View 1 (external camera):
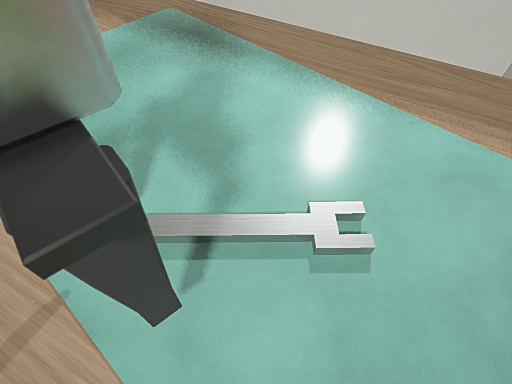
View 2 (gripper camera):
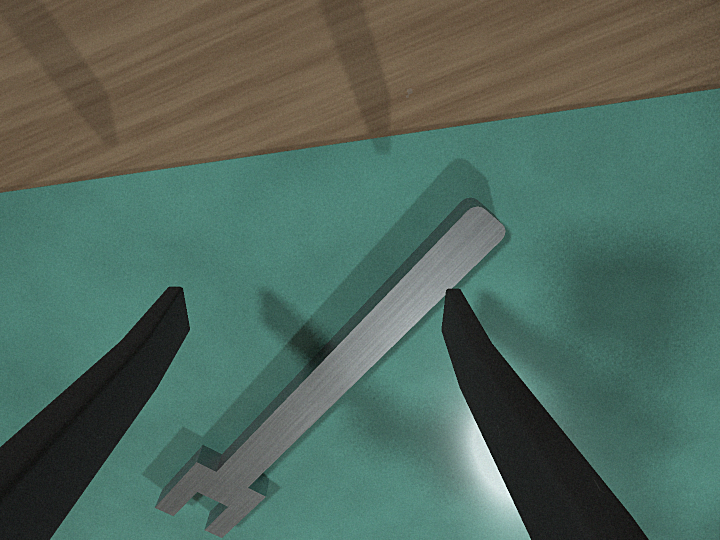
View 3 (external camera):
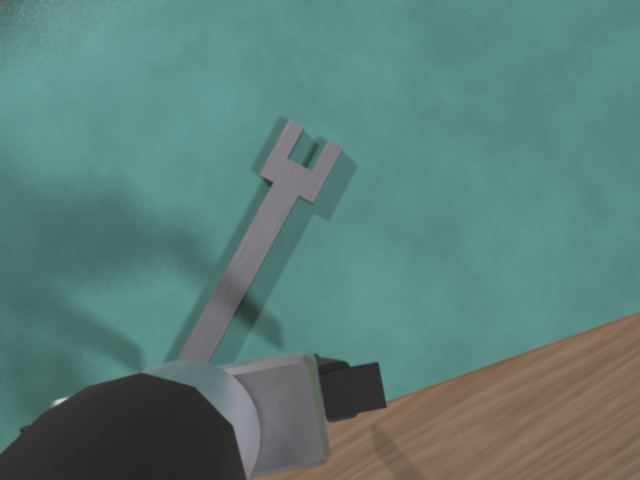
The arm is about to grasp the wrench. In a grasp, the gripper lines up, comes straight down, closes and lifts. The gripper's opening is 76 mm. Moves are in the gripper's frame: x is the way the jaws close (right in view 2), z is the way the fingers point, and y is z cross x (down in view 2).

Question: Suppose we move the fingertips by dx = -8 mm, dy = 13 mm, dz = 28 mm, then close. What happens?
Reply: A finger hits the wrench on the way in.

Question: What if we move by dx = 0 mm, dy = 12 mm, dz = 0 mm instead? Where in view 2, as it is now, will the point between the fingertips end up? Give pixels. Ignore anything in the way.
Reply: [316, 343]
